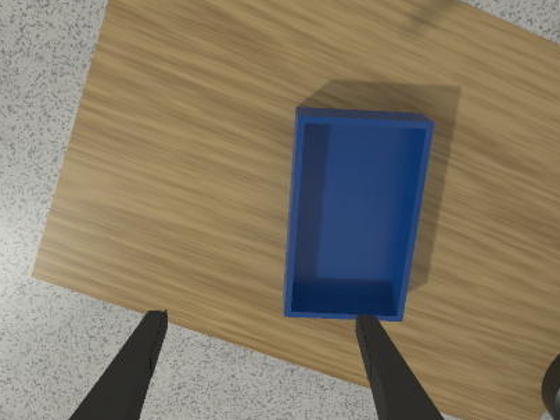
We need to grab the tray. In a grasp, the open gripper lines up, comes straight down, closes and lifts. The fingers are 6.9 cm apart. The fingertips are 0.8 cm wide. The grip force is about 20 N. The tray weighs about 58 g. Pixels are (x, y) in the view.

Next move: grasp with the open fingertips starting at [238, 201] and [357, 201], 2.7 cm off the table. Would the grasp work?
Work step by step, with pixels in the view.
Way in: clear.
Between the pads: nothing. They close 0.3 cm short of it.
Answer: No.
